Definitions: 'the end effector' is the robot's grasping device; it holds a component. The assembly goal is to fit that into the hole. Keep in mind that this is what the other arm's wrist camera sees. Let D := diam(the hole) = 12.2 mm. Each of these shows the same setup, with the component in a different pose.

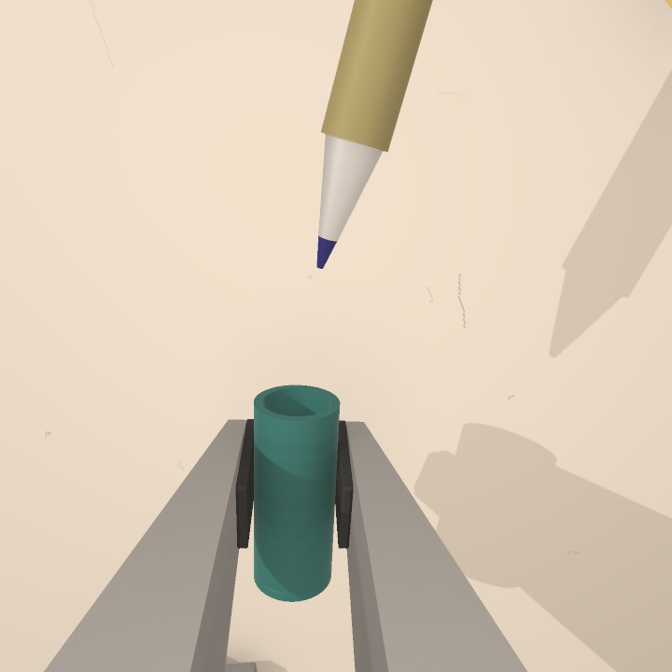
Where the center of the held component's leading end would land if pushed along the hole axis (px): [314, 404]

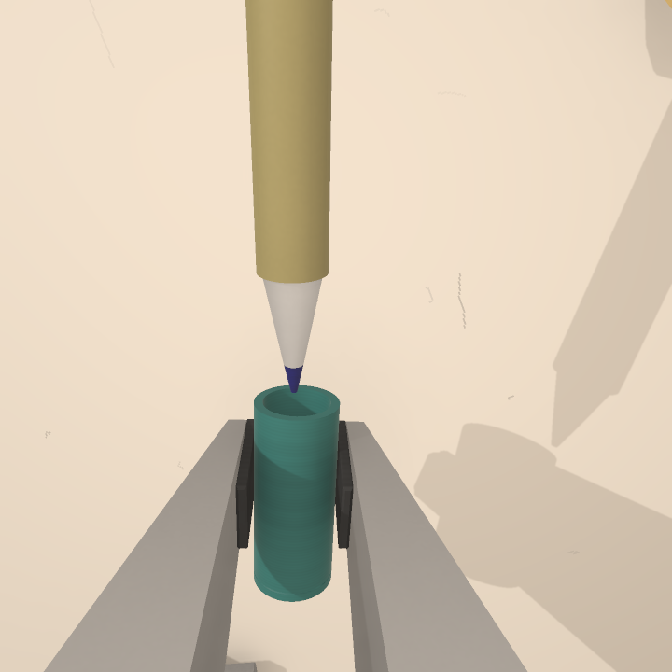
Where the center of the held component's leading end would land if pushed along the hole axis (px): [293, 421]

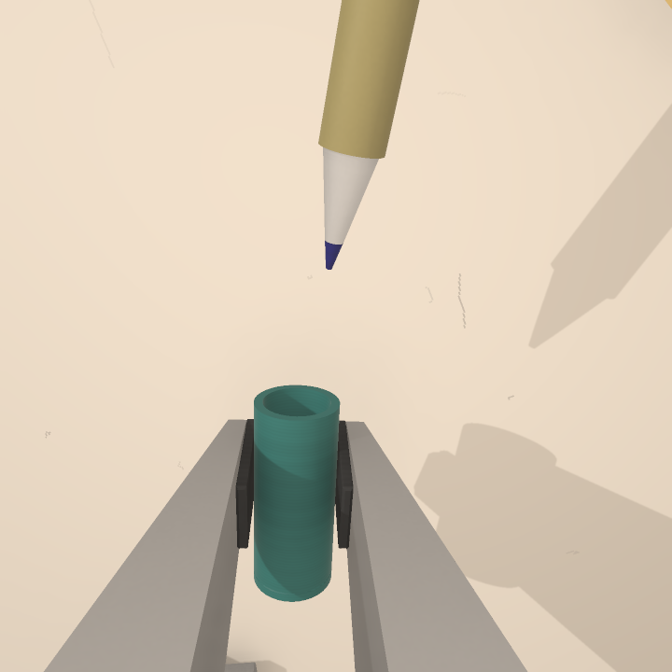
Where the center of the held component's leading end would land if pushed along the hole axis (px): [323, 393]
